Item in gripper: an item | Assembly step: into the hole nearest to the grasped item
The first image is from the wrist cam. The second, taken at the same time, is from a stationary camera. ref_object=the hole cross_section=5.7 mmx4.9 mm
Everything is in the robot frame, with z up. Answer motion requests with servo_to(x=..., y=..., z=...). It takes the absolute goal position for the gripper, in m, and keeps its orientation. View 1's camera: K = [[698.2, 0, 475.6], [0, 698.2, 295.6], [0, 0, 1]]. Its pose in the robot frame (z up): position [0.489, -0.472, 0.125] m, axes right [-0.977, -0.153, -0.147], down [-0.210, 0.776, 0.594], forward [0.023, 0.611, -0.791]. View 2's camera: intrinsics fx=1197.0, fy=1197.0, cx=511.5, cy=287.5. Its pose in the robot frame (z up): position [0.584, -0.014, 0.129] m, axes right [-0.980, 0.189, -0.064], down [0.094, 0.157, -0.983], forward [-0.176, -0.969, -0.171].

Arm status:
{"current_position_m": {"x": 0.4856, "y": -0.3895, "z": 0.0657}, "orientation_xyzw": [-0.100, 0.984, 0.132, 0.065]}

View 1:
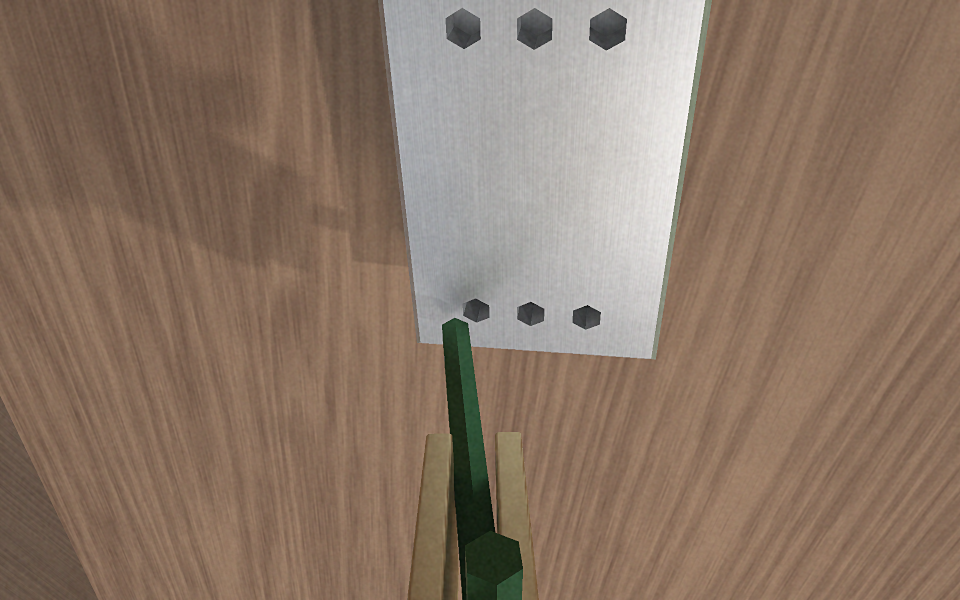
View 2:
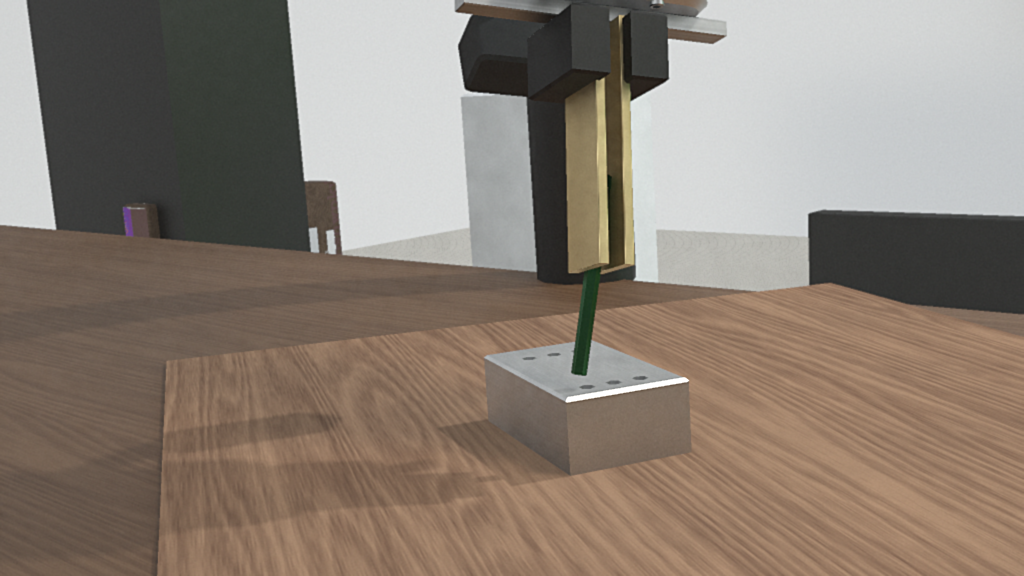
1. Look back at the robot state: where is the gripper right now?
{"x": 0.4856, "y": -0.3895, "z": 0.0657}

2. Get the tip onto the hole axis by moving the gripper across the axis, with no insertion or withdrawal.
servo_to(x=0.4827, y=-0.3907, z=0.0657)
